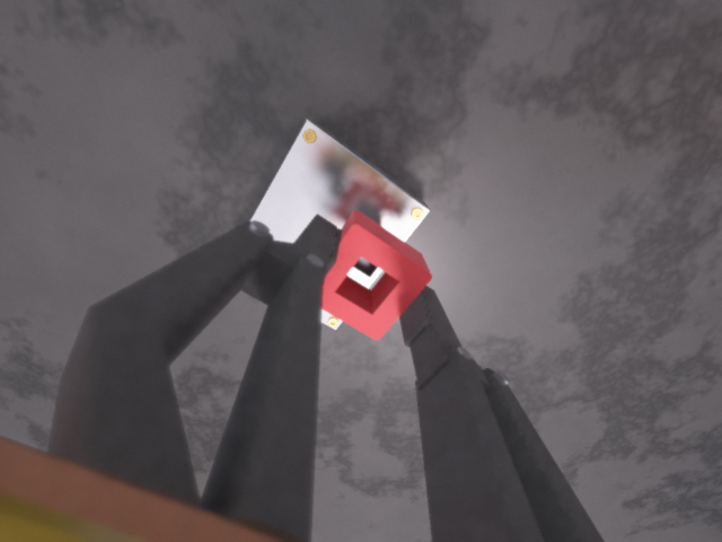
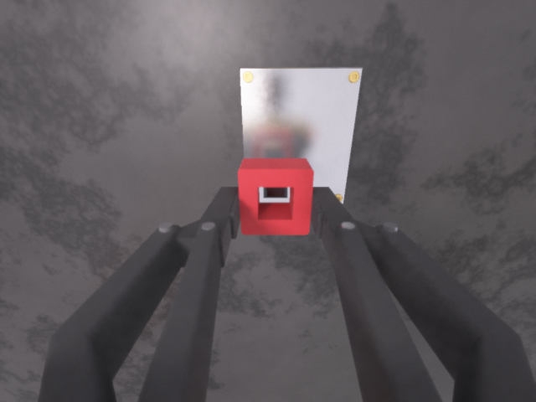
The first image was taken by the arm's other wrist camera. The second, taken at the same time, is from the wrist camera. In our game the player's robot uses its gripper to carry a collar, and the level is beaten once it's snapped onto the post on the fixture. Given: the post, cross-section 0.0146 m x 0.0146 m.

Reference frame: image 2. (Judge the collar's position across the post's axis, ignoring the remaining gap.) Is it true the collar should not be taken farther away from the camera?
No

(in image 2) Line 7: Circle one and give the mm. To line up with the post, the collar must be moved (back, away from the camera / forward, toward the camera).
Back, away from the camera, 1 mm
